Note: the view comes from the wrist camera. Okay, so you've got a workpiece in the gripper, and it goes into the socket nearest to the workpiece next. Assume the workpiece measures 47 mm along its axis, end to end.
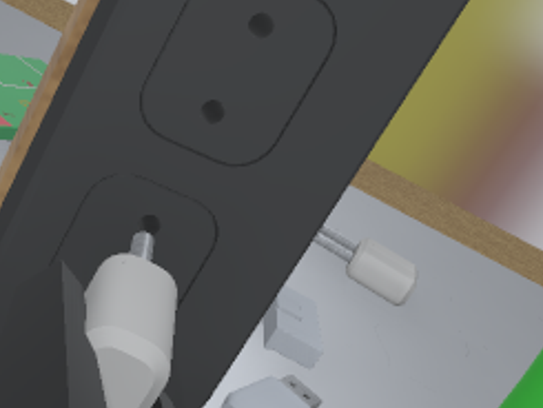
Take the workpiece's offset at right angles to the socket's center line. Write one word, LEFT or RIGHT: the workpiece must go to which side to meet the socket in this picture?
RIGHT
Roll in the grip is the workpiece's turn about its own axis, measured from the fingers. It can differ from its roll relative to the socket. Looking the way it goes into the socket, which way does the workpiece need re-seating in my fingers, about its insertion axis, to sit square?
Clockwise
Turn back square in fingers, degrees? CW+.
+32°
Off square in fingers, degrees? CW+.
-32°
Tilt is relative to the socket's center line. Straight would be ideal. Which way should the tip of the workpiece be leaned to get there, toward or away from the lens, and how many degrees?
Toward the lens, 2°
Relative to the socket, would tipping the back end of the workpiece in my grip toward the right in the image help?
Yes
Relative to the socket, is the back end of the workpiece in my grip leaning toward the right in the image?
No
